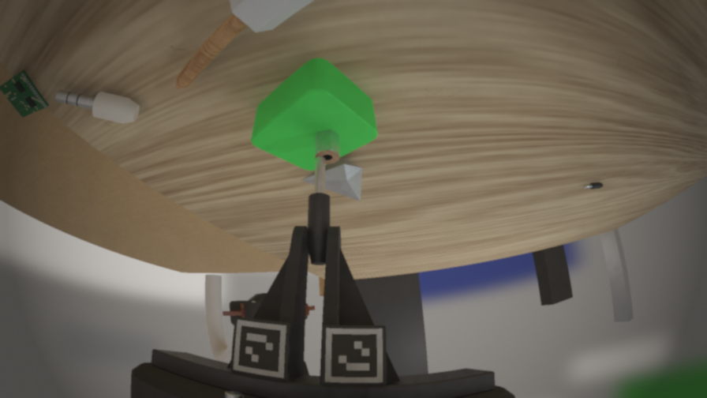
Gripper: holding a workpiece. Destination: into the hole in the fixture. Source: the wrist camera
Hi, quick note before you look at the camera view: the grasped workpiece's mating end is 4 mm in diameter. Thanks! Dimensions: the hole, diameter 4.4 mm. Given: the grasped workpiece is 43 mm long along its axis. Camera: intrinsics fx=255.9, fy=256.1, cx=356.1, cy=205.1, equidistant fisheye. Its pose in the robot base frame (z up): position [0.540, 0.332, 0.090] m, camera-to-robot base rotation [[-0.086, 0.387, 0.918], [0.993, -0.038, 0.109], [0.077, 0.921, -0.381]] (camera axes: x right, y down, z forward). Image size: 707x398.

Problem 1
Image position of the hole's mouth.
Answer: [327, 157]

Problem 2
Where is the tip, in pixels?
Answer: [320, 158]

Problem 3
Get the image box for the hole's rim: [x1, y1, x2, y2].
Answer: [322, 154, 332, 160]

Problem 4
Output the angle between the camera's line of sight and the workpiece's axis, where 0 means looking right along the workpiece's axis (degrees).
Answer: 56

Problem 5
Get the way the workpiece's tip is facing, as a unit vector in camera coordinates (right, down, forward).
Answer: [-0.04, -0.92, 0.40]

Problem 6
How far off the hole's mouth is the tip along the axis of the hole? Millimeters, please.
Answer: 0.2 mm

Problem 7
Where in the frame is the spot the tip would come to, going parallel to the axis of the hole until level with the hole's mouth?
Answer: [320, 157]

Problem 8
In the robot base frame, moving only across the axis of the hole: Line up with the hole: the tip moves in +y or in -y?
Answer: +y

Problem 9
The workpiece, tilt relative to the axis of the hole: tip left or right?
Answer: right

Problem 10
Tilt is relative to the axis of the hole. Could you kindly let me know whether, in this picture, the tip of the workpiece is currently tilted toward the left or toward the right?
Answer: The tip is tilted toward the right.

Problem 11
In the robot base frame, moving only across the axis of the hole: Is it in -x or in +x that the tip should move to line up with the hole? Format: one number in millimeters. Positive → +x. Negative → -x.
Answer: 0.0

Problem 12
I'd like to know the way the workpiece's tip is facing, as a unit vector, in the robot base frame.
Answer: [0.01, 0.03, -1.00]

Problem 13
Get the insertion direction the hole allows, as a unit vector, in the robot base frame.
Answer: [0.00, 0.00, -1.00]

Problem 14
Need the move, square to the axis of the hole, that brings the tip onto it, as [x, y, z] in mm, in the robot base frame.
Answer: [0.0, 2.9, 0.0]
